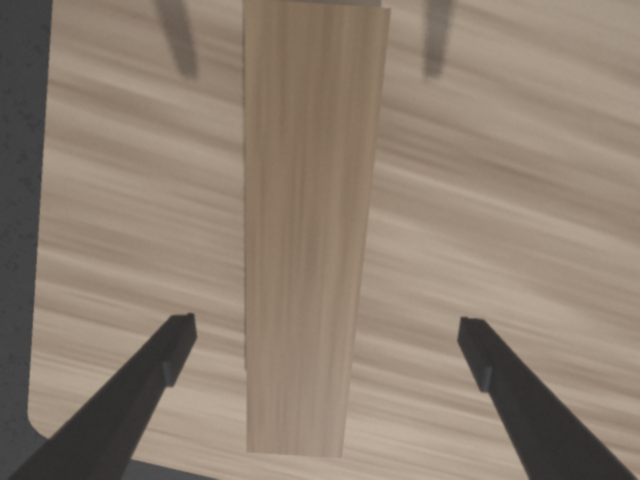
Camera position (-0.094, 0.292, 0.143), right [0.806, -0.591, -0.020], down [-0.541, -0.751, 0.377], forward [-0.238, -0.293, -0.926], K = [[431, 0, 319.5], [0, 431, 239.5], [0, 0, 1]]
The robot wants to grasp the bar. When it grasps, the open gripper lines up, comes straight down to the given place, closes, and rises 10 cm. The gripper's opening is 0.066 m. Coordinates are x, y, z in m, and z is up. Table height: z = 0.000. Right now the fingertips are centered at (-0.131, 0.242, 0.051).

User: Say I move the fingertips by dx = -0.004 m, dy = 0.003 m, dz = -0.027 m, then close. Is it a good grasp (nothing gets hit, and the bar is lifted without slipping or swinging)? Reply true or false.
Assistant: false

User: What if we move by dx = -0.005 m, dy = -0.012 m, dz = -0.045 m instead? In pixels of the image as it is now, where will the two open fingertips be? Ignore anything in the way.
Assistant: (245, 285) and (428, 287)

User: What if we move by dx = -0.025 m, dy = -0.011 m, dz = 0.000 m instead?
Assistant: (155, 398) and (396, 402)

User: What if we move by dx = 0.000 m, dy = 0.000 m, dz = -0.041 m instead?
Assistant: (231, 258) and (424, 260)

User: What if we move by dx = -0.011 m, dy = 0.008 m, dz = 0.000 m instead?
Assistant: (142, 325) and (402, 328)

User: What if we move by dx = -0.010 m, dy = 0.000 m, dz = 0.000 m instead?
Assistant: (169, 345) and (424, 348)
